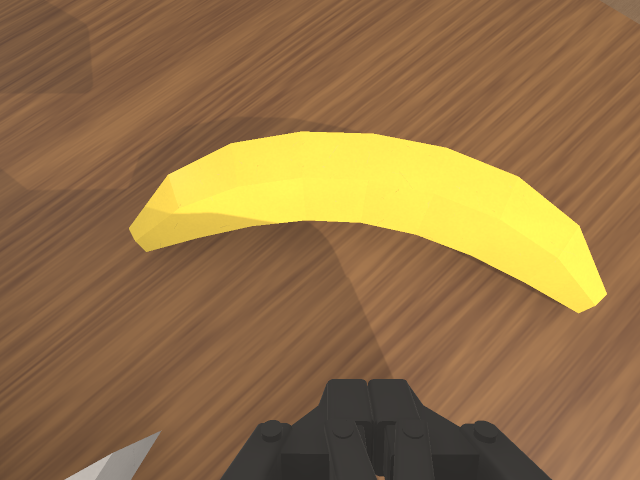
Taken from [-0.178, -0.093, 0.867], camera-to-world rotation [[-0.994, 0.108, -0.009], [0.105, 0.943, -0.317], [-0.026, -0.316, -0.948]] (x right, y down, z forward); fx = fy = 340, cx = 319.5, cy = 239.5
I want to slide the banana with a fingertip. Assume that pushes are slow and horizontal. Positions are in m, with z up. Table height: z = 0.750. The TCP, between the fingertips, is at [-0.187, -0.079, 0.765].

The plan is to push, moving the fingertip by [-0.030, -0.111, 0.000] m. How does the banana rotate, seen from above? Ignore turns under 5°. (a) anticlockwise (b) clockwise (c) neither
a

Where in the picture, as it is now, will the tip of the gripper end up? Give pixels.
[401, 70]

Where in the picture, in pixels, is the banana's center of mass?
[363, 198]
